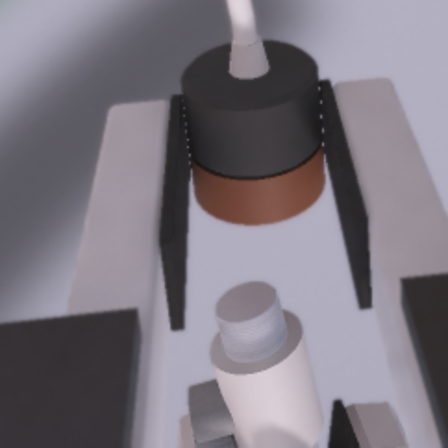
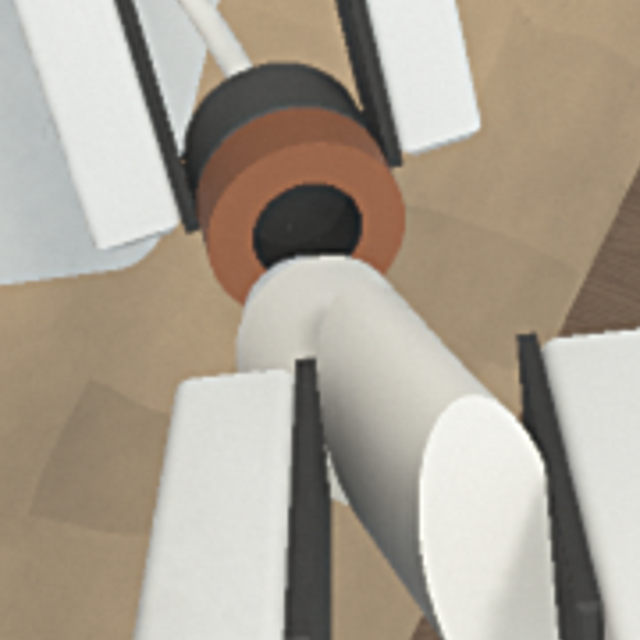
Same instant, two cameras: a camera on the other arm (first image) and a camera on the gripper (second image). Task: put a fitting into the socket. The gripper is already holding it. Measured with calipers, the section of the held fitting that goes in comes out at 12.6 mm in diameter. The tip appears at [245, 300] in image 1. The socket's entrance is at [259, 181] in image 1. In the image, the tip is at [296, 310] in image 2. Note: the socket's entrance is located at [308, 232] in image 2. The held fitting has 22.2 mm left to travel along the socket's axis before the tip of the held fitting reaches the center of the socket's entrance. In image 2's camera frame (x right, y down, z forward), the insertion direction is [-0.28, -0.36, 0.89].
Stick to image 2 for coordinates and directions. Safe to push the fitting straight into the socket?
Not yet. Swing the fitting's rear end 10° to the left and 9° further from the camera, pivoting on its tip. Shift the fitting 4.3 mm to the right and 5.8 mm further from the camera. Then guide it straight in.
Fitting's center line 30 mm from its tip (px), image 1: [282, 437]
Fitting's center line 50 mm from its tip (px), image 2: [480, 535]
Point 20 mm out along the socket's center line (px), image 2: [343, 324]
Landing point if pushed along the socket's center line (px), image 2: [261, 208]
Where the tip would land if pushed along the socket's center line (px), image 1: [235, 202]
